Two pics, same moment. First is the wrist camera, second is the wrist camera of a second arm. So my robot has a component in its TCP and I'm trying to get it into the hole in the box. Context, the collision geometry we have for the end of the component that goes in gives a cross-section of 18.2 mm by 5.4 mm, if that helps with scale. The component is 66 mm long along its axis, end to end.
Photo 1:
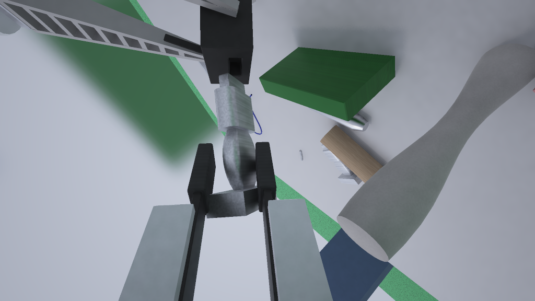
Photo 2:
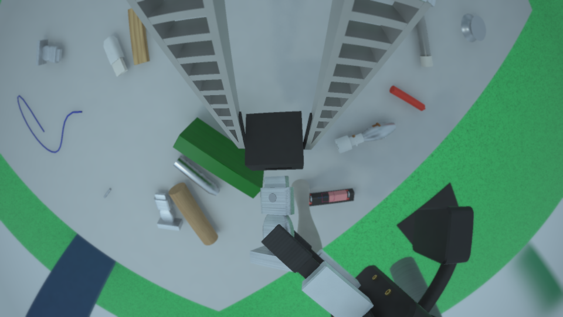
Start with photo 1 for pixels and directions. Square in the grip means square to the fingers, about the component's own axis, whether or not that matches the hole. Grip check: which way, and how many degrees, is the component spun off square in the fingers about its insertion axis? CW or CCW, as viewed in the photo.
CCW 26°
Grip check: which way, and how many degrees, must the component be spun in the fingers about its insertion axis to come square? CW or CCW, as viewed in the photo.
CW 26°
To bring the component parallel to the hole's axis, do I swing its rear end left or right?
left
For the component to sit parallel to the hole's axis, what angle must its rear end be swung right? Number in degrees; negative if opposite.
-5
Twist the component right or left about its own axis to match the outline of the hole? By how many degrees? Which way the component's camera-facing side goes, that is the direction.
right, 28°
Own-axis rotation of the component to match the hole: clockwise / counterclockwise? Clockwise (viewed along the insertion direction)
clockwise
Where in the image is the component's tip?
(232, 80)
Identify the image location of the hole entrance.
(235, 67)
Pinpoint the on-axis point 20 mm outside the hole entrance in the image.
(236, 105)
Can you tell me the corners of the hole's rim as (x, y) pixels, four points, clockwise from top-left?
(228, 58), (242, 58), (241, 76), (229, 75)
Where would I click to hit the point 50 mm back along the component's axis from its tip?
(243, 175)
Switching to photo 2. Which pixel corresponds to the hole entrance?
(278, 168)
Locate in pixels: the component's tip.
(276, 176)
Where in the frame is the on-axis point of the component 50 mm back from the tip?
(278, 243)
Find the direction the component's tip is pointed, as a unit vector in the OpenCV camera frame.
[-0.03, -0.99, 0.12]
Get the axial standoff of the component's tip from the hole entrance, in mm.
6.0 mm
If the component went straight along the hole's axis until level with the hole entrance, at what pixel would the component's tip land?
(276, 168)
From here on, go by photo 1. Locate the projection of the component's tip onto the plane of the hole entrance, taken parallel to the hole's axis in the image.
(231, 69)
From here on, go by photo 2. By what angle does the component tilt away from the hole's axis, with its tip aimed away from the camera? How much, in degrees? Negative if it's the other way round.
-5
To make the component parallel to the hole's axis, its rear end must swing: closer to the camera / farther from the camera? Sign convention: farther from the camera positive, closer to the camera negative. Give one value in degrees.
-5
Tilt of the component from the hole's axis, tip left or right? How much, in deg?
left, 1°
